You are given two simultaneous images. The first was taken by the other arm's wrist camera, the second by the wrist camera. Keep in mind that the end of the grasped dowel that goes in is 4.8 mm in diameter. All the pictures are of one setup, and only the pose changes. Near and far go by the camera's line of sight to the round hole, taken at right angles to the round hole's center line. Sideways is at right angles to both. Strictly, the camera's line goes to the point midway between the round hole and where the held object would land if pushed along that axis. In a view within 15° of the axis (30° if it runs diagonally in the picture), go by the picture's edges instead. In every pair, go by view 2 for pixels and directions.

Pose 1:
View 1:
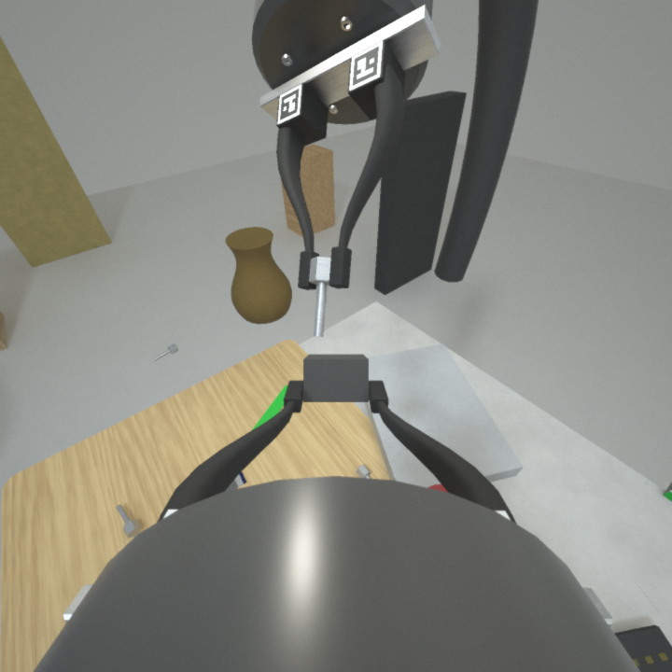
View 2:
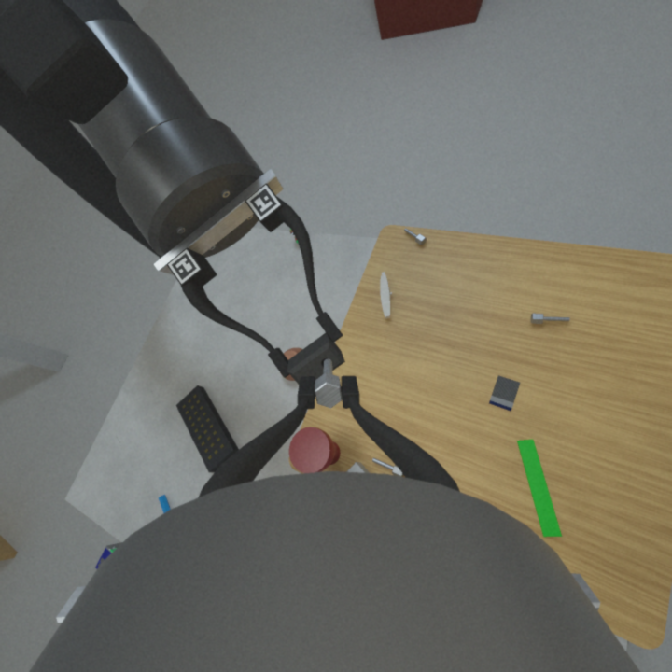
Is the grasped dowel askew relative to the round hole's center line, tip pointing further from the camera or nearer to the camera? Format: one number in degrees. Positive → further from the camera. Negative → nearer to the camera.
-1
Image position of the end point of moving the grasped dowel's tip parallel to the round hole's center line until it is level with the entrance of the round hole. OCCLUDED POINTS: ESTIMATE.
[326, 357]
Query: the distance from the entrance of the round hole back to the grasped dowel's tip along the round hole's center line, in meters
0.008

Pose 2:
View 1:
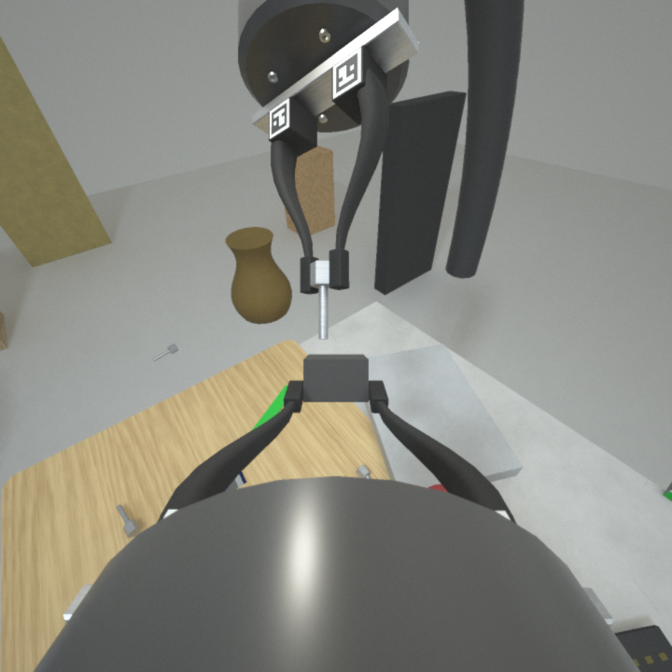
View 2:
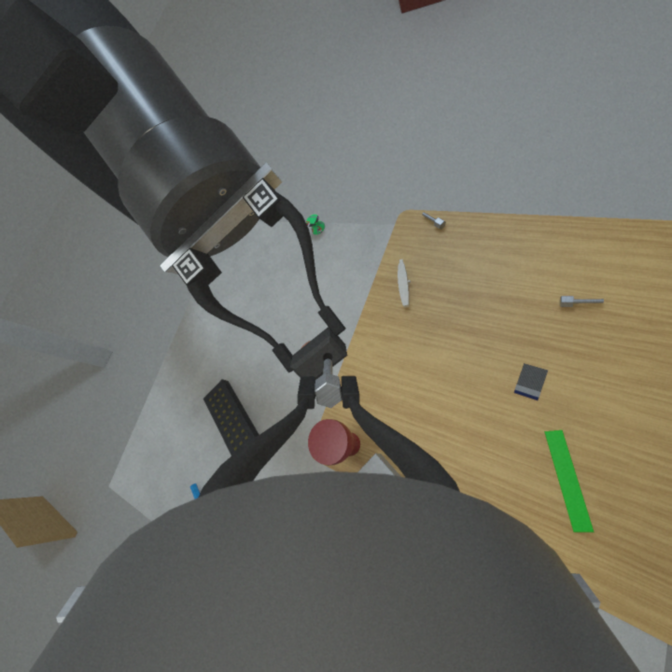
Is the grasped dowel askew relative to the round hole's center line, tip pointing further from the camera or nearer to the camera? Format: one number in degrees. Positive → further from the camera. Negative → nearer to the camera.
0
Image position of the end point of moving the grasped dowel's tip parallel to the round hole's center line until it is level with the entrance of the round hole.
[327, 357]
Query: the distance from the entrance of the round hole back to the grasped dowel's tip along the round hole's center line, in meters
0.007

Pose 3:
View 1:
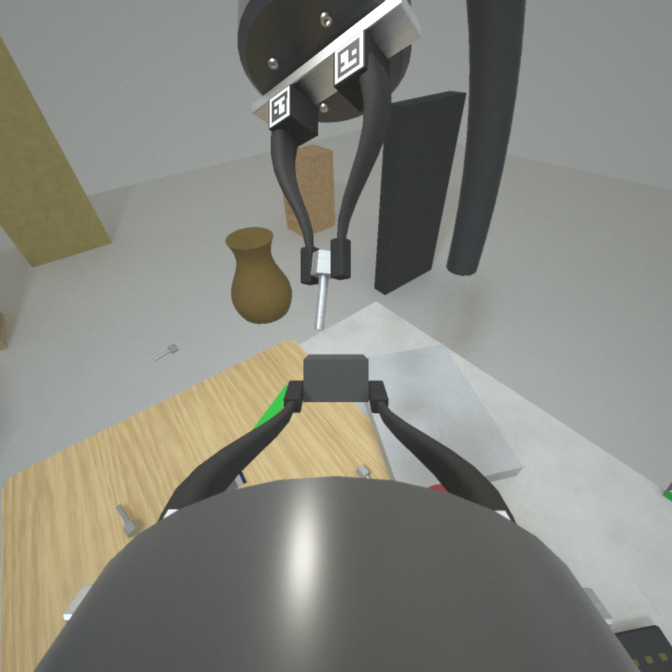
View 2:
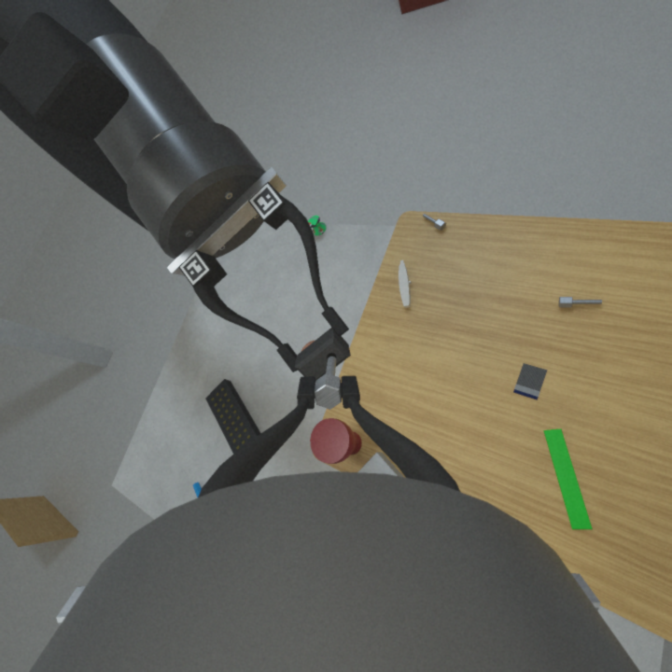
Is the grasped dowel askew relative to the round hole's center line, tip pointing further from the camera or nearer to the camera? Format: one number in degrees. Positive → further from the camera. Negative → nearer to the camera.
-4
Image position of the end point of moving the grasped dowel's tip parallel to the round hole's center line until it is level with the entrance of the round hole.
[331, 352]
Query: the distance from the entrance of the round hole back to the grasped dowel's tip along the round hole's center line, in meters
0.012

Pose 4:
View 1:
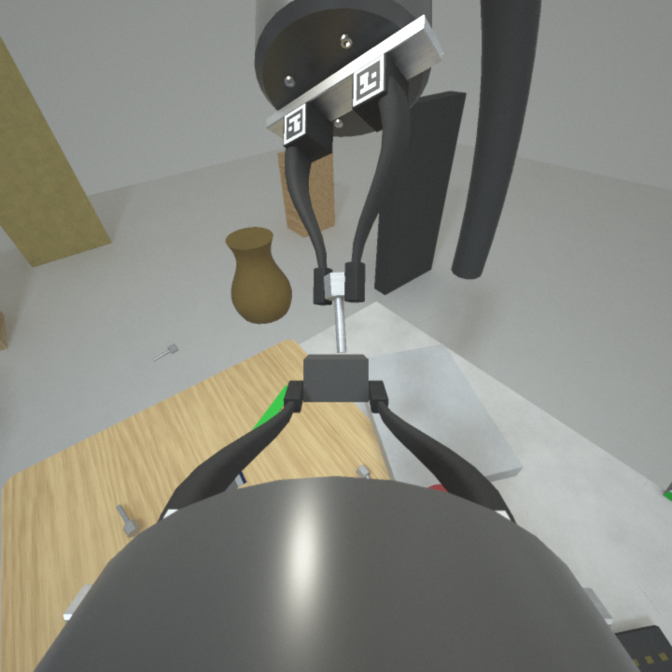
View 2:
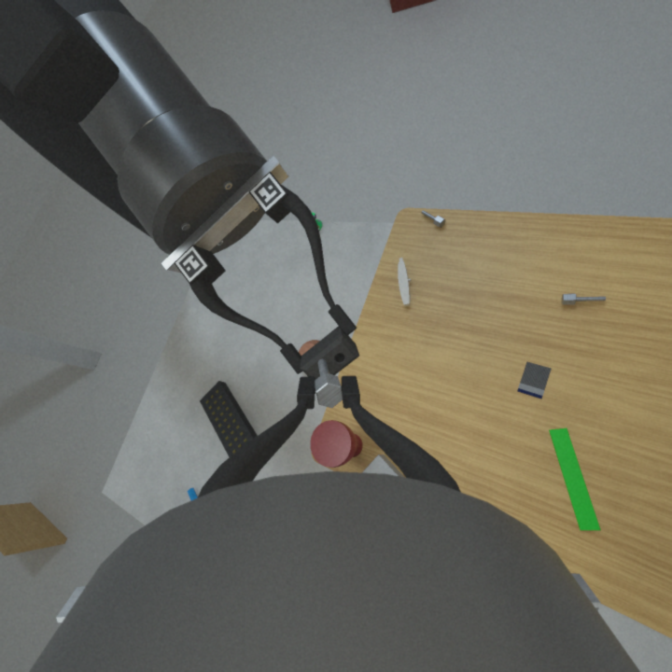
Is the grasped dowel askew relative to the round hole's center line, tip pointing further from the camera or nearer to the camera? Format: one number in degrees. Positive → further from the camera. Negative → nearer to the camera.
-1
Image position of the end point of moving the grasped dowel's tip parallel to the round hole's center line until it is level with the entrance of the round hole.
[322, 362]
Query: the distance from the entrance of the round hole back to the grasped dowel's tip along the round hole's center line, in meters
0.001

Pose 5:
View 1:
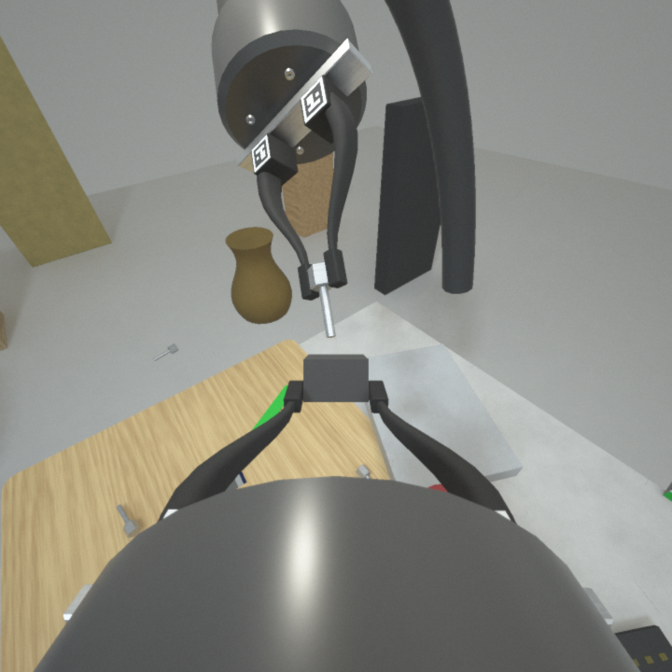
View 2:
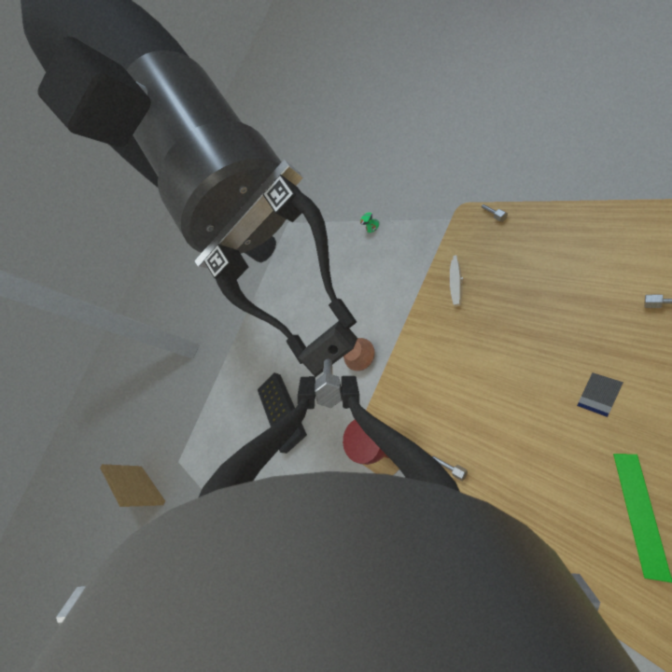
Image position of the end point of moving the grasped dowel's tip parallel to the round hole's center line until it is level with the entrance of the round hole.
[331, 357]
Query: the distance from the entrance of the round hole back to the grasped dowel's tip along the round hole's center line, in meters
0.009
